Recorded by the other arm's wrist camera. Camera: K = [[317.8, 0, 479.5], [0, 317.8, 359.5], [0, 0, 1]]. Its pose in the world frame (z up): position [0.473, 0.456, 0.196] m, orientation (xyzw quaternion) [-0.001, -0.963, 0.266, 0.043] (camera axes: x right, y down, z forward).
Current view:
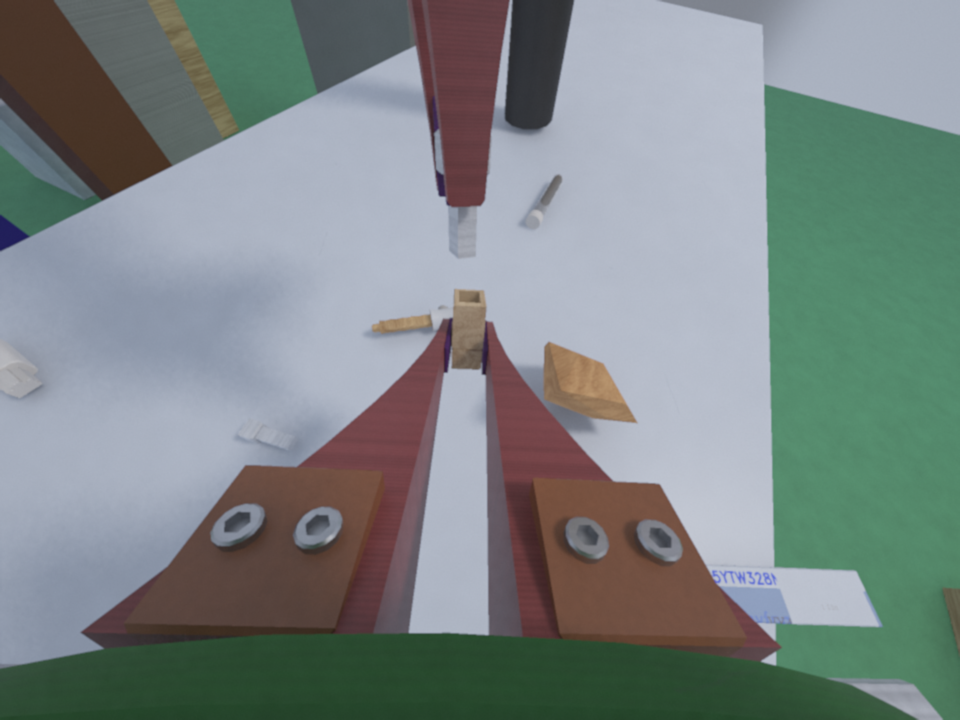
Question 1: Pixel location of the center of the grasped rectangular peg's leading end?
(462, 254)

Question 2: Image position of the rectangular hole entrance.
(469, 296)

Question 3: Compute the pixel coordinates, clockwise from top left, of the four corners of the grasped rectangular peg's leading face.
(449, 251), (465, 249), (475, 257), (458, 259)

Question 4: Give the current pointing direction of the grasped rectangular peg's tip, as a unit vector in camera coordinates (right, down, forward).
[-0.04, 0.80, 0.59]

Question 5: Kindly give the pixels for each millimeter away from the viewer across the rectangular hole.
1.3

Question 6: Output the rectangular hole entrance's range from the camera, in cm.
9.9 cm

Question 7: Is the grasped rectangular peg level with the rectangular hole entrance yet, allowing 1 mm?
no

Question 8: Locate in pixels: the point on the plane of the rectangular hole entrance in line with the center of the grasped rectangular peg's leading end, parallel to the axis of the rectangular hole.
(460, 291)

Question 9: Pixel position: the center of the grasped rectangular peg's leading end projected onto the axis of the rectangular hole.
(472, 258)

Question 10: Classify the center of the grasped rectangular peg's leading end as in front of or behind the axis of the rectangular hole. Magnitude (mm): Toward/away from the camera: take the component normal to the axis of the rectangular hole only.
3.1 mm behind

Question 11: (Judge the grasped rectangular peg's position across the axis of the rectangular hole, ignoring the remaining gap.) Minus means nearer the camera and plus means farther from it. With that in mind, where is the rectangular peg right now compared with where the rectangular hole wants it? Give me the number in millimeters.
+3.1 mm

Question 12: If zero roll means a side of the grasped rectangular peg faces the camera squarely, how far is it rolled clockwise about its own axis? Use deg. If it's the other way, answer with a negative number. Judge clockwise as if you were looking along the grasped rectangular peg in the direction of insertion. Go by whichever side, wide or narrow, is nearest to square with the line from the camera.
-22

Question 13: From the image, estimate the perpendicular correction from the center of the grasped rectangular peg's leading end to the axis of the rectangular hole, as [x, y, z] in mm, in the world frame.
[-2.8, 2.9, 1.3]

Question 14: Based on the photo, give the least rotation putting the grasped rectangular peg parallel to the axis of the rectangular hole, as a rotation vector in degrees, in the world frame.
[1, -2, -1]

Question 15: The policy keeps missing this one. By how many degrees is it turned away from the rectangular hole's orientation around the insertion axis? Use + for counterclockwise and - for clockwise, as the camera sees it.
22°

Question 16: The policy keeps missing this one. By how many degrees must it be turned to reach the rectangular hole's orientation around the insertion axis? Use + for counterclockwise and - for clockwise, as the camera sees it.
-22°

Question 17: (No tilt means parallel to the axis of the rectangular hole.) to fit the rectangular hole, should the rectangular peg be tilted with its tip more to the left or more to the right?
left

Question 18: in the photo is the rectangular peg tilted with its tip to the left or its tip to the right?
right

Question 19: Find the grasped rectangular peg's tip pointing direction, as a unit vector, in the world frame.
[-0.03, 0.38, -0.92]

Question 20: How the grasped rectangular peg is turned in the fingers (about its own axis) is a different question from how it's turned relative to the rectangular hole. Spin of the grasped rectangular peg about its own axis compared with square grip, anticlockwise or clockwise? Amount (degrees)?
10° anticlockwise

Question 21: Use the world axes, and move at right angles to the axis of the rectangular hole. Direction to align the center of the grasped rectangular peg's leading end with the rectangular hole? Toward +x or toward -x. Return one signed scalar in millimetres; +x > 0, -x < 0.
-2.8
